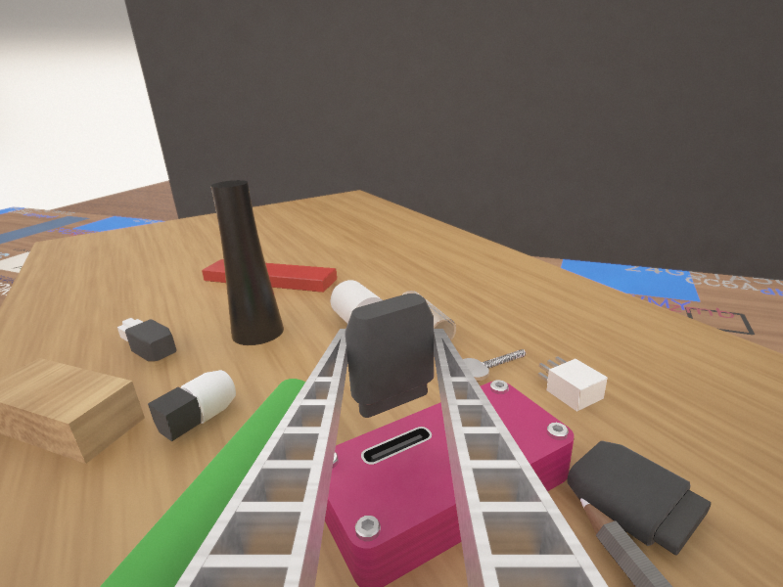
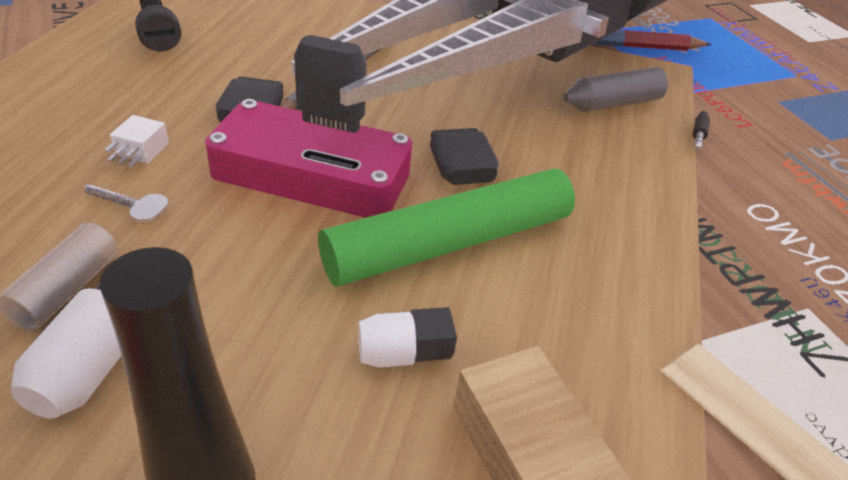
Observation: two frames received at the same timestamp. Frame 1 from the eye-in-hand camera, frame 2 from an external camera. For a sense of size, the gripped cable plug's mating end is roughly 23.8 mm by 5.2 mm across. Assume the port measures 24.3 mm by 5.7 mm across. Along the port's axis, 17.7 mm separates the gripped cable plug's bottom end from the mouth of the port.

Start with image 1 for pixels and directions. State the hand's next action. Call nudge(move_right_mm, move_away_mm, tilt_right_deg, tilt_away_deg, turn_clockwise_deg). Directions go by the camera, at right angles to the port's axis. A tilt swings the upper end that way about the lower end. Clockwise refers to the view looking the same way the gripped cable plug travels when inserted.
nudge(0.2, -0.1, 0, 0, 0)

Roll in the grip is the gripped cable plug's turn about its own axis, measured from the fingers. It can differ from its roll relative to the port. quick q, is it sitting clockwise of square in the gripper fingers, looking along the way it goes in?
no

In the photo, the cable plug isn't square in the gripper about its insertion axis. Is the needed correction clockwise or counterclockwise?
Clockwise
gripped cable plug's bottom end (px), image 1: x=394, y=402
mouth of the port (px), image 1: x=397, y=444
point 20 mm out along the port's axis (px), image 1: x=394, y=396
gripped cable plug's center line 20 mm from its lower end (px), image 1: x=391, y=349
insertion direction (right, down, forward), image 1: [0.05, 0.91, 0.42]
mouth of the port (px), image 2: x=331, y=159
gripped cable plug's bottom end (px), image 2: x=330, y=124
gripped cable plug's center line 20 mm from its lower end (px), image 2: x=330, y=80
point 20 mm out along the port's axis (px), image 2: x=330, y=119
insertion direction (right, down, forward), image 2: [-0.08, 0.73, 0.67]
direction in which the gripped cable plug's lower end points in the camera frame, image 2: [-0.08, 0.74, 0.67]
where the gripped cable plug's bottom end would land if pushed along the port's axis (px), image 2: x=331, y=159
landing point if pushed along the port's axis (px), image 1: x=396, y=444
